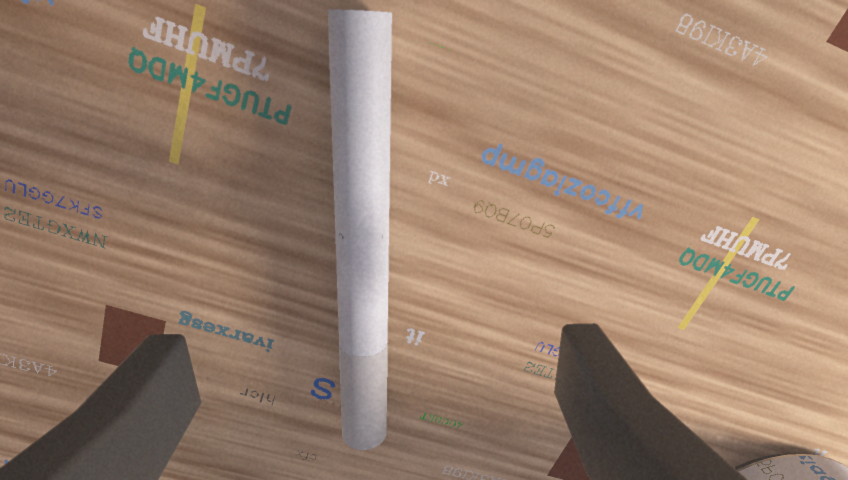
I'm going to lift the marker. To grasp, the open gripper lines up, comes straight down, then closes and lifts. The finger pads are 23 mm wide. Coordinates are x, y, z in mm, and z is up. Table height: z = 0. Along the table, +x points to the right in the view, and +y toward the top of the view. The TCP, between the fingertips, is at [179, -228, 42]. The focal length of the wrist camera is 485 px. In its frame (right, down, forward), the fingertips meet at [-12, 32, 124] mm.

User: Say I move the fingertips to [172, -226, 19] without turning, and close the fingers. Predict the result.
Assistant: The fingers miss it, and close on air.
